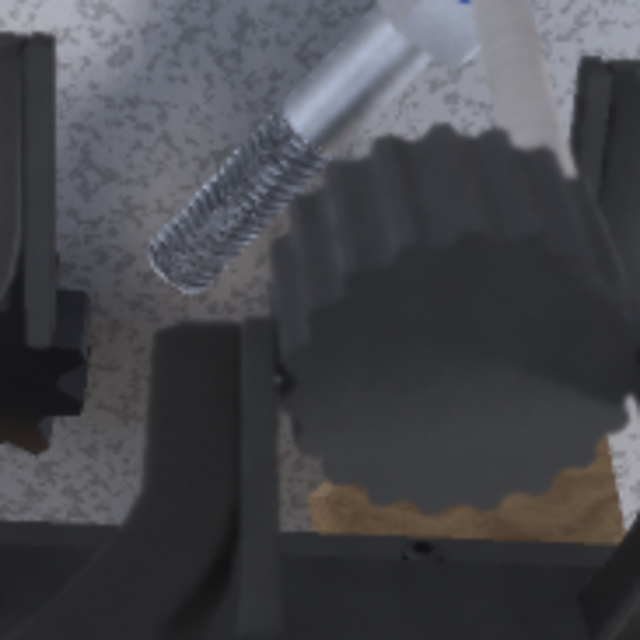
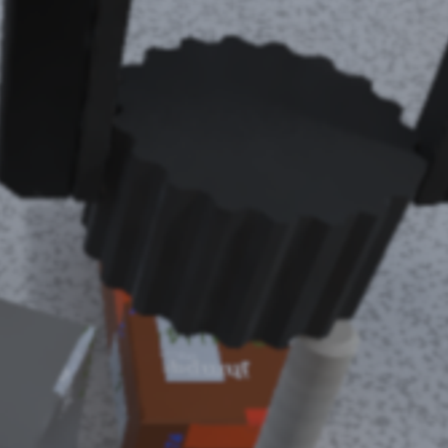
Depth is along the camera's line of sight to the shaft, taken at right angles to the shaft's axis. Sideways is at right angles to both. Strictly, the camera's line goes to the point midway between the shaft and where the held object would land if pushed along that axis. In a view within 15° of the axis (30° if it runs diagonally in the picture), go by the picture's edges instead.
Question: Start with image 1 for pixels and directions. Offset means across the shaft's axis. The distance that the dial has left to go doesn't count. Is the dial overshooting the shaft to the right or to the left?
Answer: left
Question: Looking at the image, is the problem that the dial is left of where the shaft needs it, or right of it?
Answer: It's left of it.
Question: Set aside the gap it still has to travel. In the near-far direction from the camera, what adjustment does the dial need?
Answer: Move it farther from the camera.
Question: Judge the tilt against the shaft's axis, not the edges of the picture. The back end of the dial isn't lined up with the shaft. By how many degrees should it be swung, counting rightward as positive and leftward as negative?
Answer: -4°
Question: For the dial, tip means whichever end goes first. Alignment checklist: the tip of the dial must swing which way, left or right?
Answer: right
